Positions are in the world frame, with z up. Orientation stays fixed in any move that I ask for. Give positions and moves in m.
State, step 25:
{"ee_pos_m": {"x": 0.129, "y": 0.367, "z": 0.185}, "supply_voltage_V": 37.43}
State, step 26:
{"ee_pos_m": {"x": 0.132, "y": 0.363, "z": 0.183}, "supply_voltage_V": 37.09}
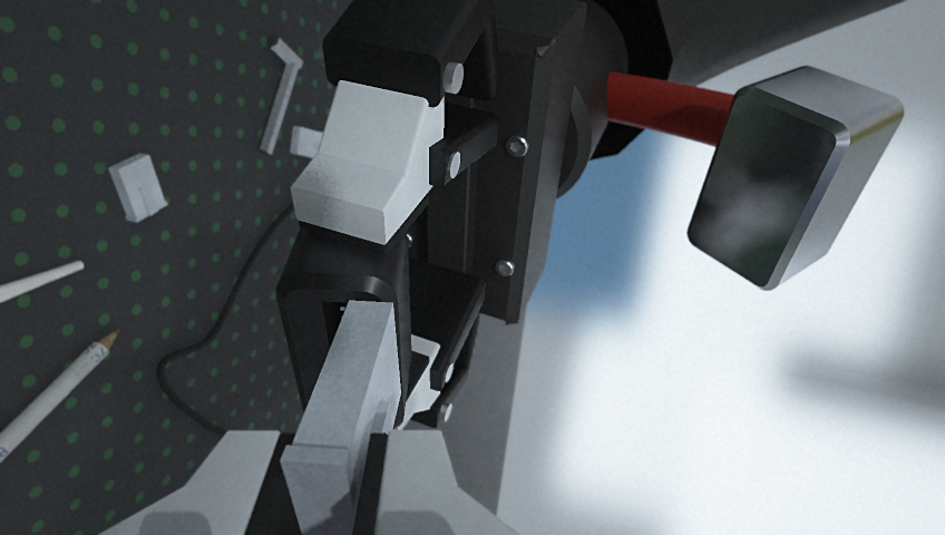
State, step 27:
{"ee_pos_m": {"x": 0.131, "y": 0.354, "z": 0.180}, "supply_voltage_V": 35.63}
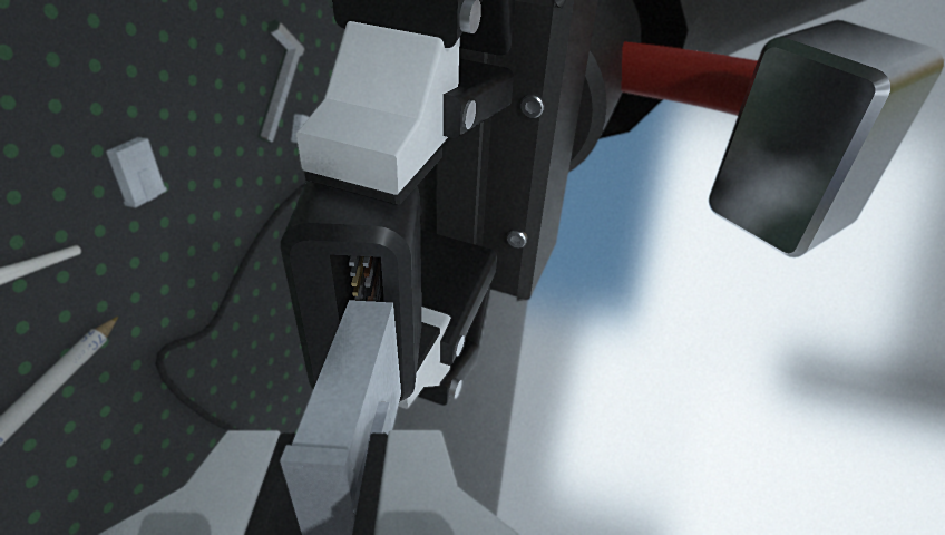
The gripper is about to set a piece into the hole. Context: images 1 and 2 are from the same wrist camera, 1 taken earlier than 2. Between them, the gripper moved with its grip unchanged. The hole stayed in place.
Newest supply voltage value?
35.63 V
